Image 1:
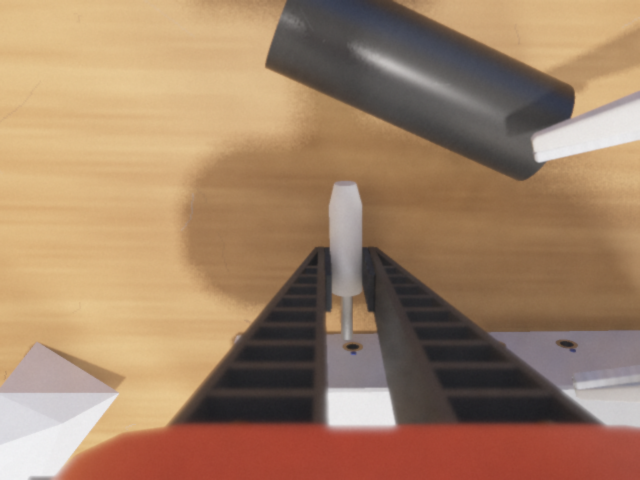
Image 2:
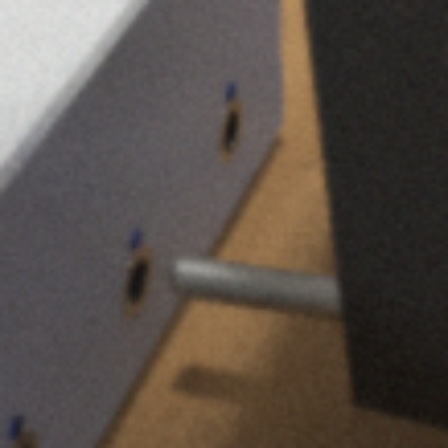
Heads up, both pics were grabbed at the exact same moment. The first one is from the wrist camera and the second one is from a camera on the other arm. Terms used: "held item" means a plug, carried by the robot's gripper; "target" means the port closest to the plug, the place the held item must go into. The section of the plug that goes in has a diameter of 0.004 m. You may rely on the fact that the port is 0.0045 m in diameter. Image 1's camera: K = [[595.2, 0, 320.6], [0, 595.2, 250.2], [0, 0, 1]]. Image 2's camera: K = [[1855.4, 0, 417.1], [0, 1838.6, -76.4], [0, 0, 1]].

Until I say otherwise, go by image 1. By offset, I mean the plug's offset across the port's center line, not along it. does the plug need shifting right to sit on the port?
yes

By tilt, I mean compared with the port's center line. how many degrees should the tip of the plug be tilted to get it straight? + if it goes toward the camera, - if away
+3°

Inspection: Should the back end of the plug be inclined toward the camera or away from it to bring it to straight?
The back end should be inclined 3° away from the camera.
